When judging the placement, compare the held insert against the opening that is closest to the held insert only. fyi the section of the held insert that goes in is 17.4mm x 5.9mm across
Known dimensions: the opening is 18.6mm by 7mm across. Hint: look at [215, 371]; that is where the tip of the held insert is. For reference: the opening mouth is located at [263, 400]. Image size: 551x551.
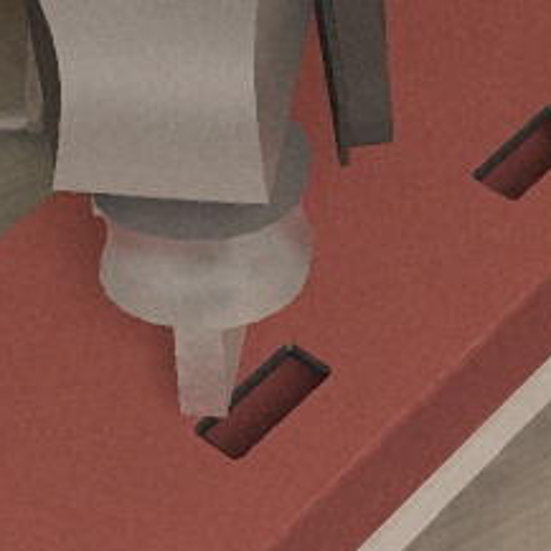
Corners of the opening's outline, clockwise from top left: [197, 429], [289, 345], [328, 371], [236, 457]
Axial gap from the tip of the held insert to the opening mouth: 11.8 mm
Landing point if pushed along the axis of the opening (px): [221, 426]
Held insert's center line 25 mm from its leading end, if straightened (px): [200, 241]
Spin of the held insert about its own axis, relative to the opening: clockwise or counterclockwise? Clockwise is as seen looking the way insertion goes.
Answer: Counterclockwise
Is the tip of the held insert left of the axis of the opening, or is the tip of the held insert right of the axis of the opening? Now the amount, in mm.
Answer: 6.0 mm left
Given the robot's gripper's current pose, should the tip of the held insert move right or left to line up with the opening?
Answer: Right
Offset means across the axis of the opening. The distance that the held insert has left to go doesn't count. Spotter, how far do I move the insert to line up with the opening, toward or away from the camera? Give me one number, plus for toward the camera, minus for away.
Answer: -3.7 mm
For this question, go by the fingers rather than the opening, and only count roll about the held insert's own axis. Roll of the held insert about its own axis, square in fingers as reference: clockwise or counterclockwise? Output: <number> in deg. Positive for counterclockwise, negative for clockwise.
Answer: -13.2
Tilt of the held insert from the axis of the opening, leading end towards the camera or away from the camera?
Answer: Towards
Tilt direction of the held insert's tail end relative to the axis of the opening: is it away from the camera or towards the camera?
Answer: Away
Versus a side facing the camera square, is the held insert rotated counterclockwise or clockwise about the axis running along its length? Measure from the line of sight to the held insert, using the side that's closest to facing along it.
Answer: Clockwise
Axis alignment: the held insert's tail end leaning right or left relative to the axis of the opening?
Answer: Right
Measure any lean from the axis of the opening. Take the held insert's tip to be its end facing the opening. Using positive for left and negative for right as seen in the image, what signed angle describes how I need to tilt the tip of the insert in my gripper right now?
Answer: -1.7°
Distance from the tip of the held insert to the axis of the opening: 7.0 mm
